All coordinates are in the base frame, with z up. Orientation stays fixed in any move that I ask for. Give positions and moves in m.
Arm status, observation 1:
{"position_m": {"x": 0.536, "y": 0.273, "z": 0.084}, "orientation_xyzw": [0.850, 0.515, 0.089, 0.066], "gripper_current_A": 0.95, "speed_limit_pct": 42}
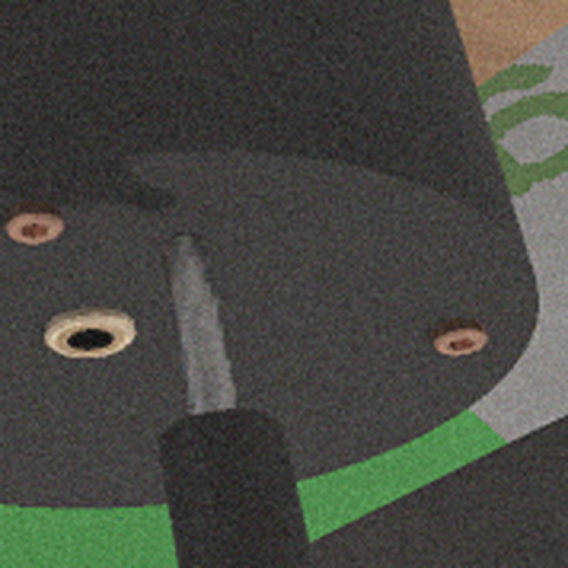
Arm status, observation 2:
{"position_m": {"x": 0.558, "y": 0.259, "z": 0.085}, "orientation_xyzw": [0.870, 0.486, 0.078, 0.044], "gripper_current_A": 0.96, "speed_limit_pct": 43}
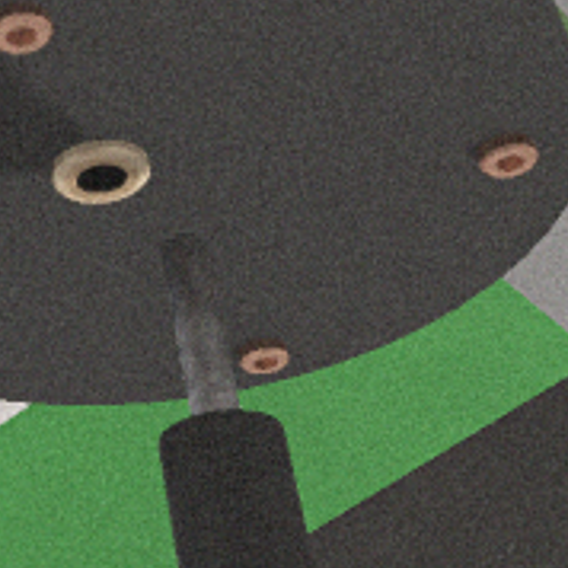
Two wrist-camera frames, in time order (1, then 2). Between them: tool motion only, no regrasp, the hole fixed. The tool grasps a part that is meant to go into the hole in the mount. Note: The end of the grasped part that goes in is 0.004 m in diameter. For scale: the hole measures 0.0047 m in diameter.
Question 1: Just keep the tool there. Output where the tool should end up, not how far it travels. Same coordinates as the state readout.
{"x": 0.558, "y": 0.259, "z": 0.085}

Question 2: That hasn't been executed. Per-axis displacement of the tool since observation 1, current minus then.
{"x": 0.022, "y": -0.014, "z": 0.001}
